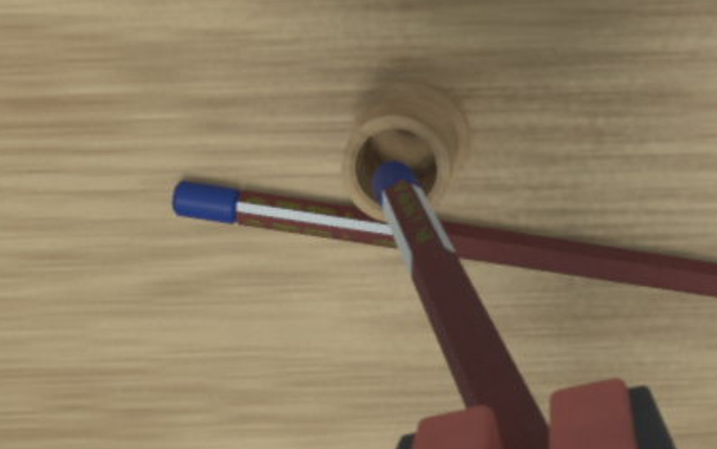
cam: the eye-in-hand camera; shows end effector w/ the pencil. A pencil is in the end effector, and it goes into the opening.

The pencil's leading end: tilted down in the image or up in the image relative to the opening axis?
up

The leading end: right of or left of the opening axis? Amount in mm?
0 mm

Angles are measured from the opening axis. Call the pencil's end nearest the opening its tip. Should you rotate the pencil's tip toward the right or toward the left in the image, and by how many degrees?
Toward the right, 13°

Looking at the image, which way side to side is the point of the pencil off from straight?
Left

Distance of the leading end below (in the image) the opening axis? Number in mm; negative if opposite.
0

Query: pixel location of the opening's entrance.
(395, 170)

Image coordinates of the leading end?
(392, 179)

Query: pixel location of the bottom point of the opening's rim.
(397, 210)

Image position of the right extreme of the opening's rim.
(436, 169)

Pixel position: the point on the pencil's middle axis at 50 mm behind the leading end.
(434, 266)

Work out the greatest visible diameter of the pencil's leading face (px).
31 px

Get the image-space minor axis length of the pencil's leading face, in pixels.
30 px

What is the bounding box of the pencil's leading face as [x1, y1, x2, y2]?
[377, 164, 407, 194]

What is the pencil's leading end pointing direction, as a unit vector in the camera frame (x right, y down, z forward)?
[-0.24, -0.35, 0.91]

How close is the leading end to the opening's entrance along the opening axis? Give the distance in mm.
Can't tell exactly when looking along the axis: roughly 0 to 16 mm. A side view would settle it.

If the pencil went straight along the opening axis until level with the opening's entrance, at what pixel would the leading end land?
(396, 172)
